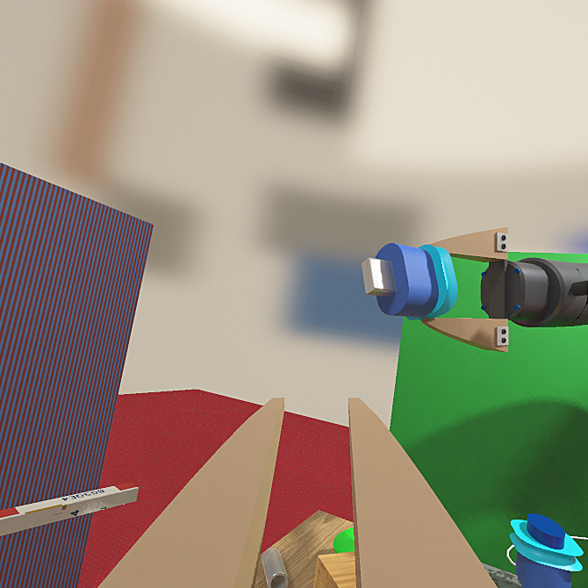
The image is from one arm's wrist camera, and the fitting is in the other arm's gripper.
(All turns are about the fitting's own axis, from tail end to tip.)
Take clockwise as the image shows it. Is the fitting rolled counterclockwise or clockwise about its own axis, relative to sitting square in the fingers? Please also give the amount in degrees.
18 degrees counterclockwise
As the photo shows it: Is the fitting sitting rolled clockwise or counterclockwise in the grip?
counterclockwise
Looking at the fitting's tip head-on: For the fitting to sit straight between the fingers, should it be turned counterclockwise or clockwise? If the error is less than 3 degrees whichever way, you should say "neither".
clockwise
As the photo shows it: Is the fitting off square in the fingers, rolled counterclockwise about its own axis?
yes
